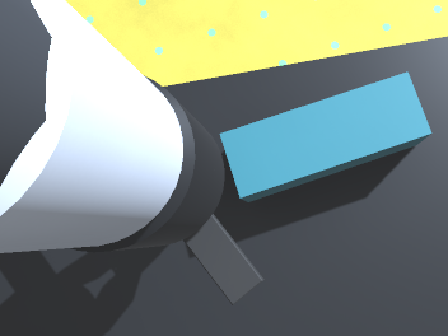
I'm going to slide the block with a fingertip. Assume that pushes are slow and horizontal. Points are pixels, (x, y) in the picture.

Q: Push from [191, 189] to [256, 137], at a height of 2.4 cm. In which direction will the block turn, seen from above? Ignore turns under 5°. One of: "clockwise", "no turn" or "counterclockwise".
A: clockwise
